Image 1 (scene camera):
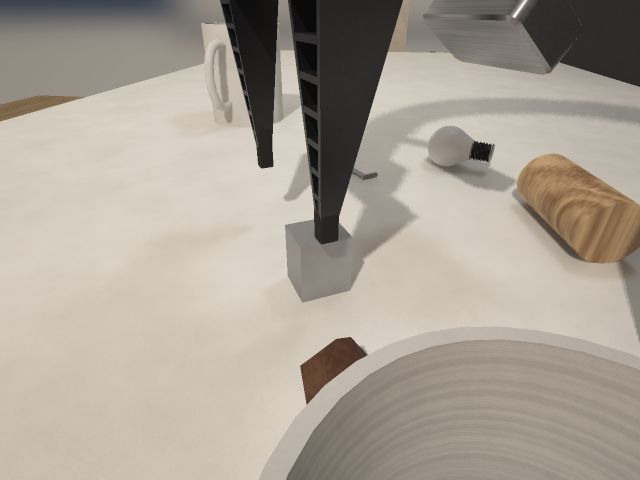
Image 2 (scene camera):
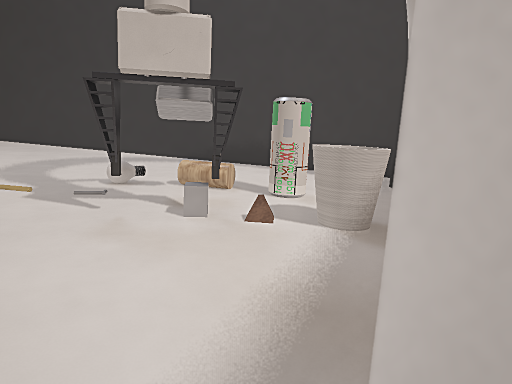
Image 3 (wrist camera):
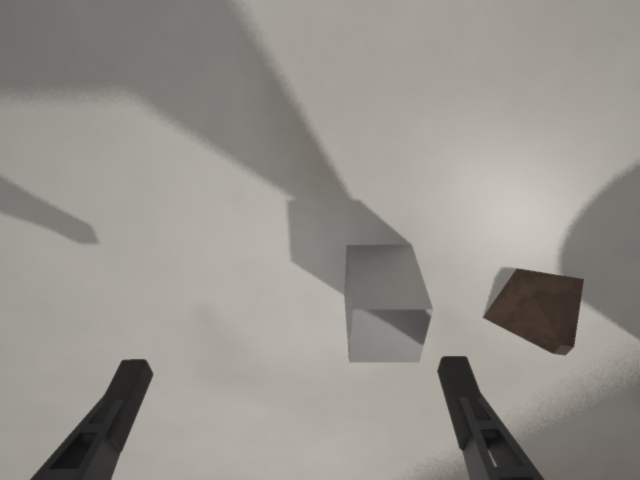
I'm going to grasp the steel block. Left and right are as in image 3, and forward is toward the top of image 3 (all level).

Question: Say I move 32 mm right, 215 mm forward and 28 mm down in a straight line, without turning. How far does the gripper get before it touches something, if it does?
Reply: About 148 mm
